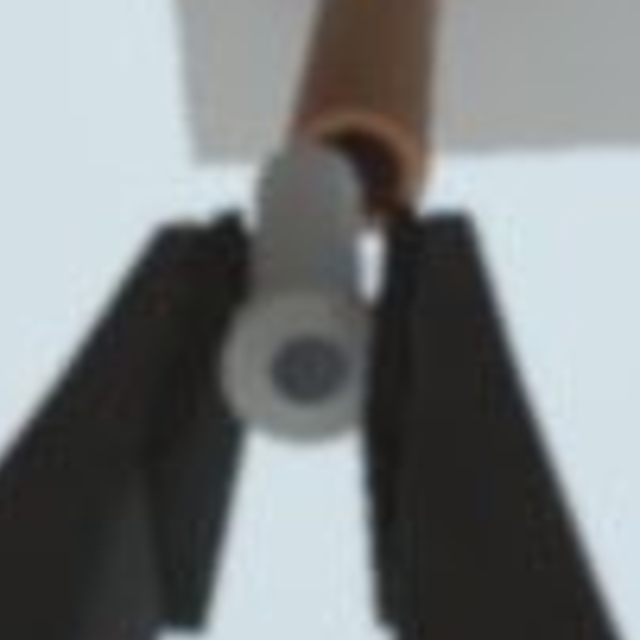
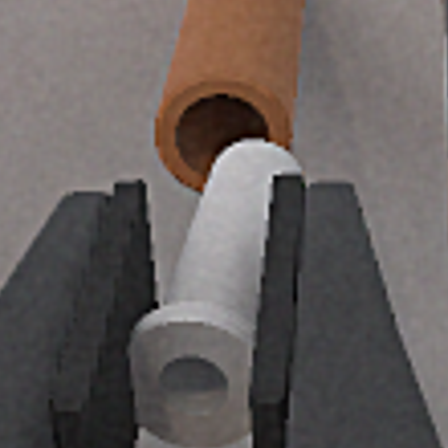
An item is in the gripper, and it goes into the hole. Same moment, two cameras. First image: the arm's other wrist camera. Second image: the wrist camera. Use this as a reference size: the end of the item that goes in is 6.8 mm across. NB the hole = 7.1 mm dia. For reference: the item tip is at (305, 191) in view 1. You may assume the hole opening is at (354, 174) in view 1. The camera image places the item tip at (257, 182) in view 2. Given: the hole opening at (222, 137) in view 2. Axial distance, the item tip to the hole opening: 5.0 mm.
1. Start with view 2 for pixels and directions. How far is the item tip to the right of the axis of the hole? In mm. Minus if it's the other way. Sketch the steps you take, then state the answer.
Leading end at (257, 182), hole at (222, 137)
Gap along the axis ≈ 5.0 mm
Pushed straight in, it lands at (261, 151)
Its miss has a component of 40.6 px to the right
Scale that way ≈ 13.39 px/mm
Offset = 40.6 / 13.39 = 3.0 mm
So: +3.0

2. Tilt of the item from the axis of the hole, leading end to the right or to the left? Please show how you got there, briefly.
Leading end at (257, 182)
20 mm back along its center line: (206, 343)
If it were straight, that would be at (238, 330)
The difference has a component of 29.4 px to the left
At about 16.32 px/mm, that's 29.4 / 16.32 = 1.8 mm
Its back end leans asin(1.8 / 20) = 5° that way, so its leading end points to the right
So: right

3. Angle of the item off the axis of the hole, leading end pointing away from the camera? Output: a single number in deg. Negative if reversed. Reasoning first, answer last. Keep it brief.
If it were straight, the item would be seen about 27° from end-on
It's seen about 31° from end-on
Its back end leans 31 - 27 = 4° further from the camera, so its leading end points nearer to the camera
So: -4
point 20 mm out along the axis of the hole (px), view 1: (331, 322)
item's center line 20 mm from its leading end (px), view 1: (308, 332)
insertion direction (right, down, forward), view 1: [0.00, -0.35, 0.93]
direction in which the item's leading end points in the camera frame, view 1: [-0.10, -0.31, 0.95]
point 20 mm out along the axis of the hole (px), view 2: (198, 273)
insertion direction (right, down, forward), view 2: [0.00, -0.35, 0.93]
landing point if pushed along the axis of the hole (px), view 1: (311, 159)

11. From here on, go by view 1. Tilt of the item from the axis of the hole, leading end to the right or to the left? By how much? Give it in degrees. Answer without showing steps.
left, 5°

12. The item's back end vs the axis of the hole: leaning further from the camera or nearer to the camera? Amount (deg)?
nearer, 4°
